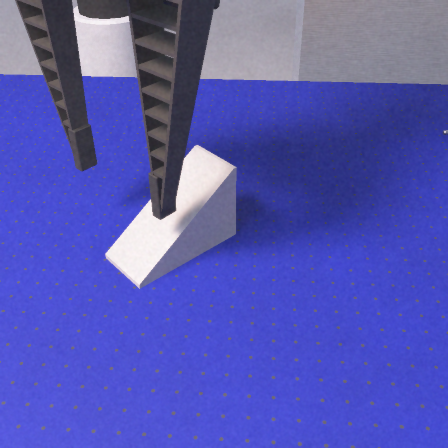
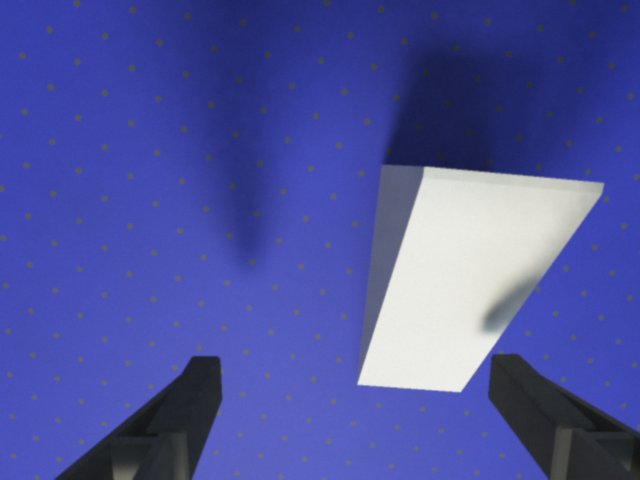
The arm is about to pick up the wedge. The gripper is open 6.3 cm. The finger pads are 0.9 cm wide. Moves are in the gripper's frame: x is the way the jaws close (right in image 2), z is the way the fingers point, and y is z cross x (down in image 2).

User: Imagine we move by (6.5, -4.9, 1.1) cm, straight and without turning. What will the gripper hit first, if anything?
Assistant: The wedge

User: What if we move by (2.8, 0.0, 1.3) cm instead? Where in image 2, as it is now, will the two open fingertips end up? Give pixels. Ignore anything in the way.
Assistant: (336, 351) and (569, 350)
